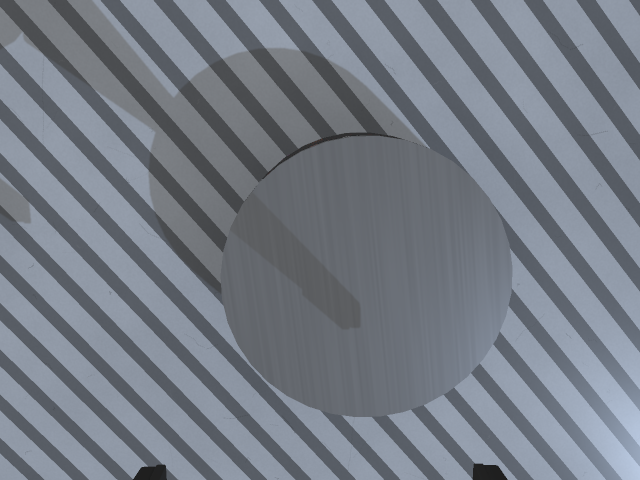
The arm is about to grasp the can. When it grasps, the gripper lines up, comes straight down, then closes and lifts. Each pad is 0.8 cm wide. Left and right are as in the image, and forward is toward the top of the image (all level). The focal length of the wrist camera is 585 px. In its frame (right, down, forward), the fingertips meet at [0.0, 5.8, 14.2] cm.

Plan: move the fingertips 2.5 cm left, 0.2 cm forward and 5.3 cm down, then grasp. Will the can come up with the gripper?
No.

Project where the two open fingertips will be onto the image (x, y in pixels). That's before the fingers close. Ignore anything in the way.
[131, 375] and [355, 374]

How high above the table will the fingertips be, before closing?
1.9 cm

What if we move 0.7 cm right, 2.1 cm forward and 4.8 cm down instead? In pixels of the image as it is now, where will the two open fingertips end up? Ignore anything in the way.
[223, 327] and [458, 326]

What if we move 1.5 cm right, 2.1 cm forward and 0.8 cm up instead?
[220, 412] and [553, 411]
